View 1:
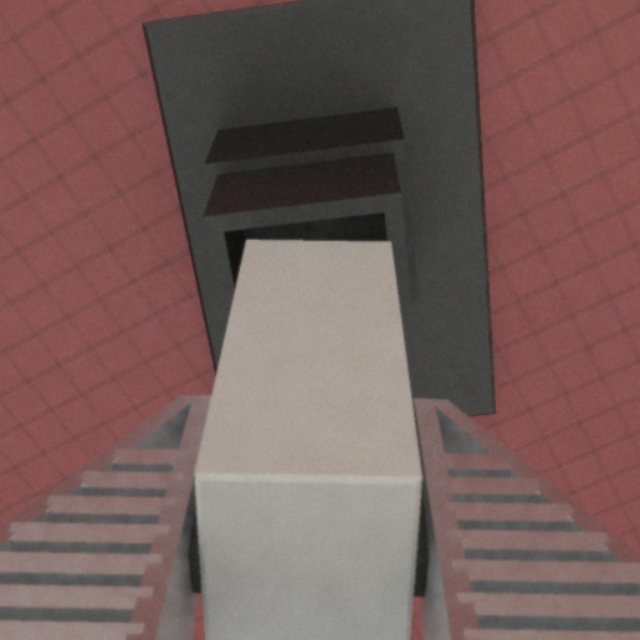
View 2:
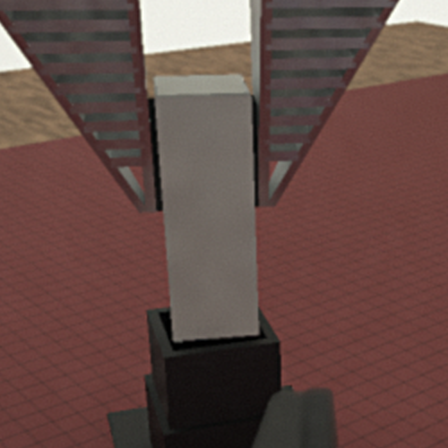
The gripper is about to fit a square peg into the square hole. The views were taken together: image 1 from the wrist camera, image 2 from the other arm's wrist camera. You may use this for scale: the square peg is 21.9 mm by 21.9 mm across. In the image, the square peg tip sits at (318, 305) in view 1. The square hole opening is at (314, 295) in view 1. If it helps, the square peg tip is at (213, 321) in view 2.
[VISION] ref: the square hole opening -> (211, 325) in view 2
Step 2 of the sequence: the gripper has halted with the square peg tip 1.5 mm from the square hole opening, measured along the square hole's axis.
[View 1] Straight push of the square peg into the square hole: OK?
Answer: Not yet. Turn the square peg 8° counterclockwise, as seen from its tail end. Then push it straight in.
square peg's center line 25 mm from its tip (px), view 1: (315, 383)
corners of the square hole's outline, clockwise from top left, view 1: (223, 231), (384, 212), (399, 355), (250, 372)
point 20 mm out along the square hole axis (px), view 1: (311, 354)
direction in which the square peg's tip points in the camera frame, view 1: [0.02, -0.48, 0.88]
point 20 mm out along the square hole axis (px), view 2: (207, 255)
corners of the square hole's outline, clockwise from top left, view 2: (157, 312), (245, 301), (267, 338), (173, 351)
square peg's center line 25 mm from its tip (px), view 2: (208, 233)
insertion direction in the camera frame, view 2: [-0.02, 0.90, 0.45]
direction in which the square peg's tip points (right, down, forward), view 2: [-0.02, 0.90, 0.45]
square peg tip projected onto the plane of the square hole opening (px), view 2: (213, 326)
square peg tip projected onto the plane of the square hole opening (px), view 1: (318, 301)

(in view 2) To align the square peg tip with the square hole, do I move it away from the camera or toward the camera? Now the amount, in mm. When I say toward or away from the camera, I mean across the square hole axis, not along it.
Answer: away, 0.9 mm
